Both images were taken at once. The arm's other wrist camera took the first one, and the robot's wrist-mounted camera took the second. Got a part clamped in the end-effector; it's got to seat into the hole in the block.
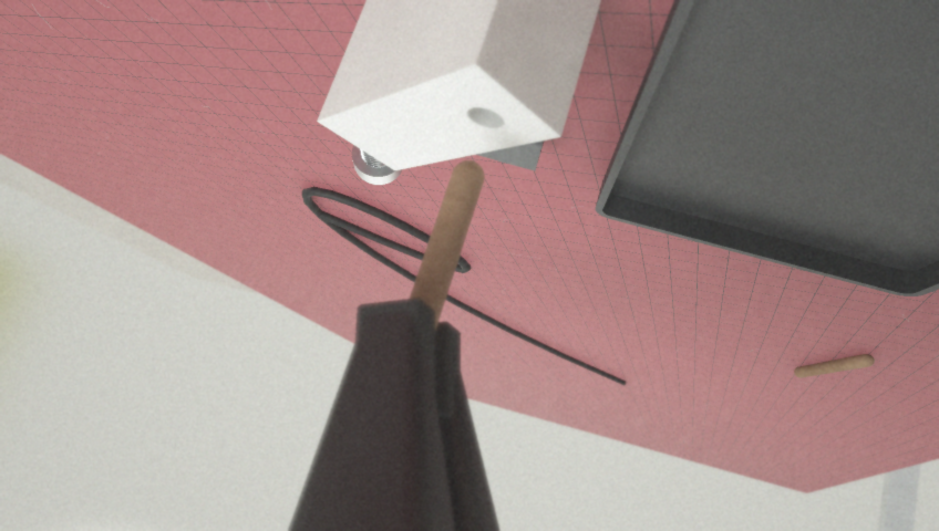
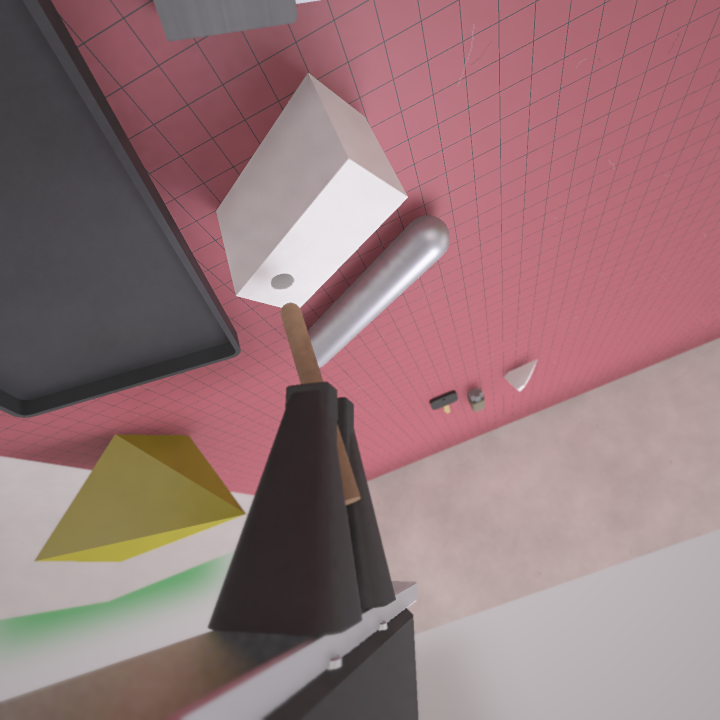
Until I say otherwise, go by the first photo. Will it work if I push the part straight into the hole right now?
Yes. It's lined up and straight, so push it straight in.
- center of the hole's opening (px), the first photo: [485, 118]
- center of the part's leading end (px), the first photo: [472, 162]
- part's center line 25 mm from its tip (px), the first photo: [432, 284]
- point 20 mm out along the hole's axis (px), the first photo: [454, 211]
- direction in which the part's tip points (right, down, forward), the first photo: [0.29, -0.92, 0.27]
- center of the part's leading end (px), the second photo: [288, 305]
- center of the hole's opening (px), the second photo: [282, 282]
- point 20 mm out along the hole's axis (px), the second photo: [298, 333]
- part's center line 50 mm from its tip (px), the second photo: [335, 460]
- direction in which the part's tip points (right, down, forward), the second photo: [-0.31, -0.84, 0.44]
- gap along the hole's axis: 9 mm
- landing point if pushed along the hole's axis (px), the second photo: [281, 281]
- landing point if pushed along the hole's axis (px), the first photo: [486, 120]
